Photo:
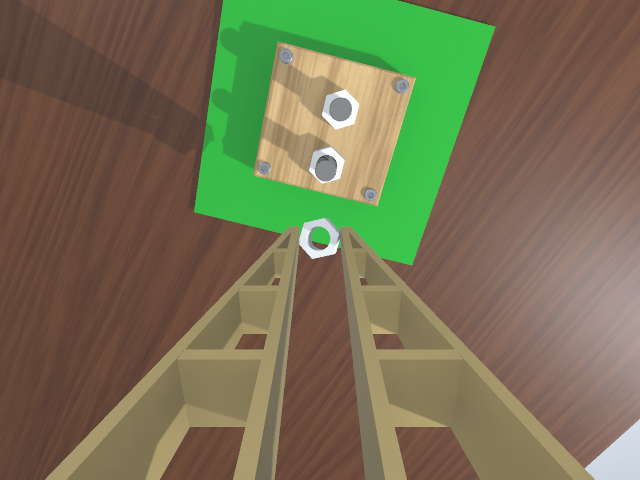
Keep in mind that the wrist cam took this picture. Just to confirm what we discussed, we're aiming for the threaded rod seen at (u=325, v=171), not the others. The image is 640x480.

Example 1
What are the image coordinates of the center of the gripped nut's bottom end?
(322, 237)

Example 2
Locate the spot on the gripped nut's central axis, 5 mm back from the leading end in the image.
(319, 238)

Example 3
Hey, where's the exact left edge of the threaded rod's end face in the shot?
(314, 171)

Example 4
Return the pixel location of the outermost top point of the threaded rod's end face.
(325, 160)

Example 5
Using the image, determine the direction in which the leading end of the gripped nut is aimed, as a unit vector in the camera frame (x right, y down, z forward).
[0.20, -0.04, 0.98]

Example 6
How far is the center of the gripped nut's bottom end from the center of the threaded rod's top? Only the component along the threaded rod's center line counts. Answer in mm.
Can't tell exactly from nearly end-on: roughly 2 to 20 mm. A side view would settle it.

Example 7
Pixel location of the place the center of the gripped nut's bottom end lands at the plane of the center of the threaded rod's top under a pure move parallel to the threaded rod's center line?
(322, 232)

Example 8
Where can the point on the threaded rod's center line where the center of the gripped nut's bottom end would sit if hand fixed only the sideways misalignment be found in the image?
(324, 174)

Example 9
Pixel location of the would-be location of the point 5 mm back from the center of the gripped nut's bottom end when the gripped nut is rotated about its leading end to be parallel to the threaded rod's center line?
(321, 241)

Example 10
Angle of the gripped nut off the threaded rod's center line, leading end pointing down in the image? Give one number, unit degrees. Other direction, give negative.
16

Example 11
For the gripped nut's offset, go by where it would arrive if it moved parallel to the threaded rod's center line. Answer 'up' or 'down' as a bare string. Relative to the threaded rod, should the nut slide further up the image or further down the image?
up

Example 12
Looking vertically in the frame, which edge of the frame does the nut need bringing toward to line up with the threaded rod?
The top edge
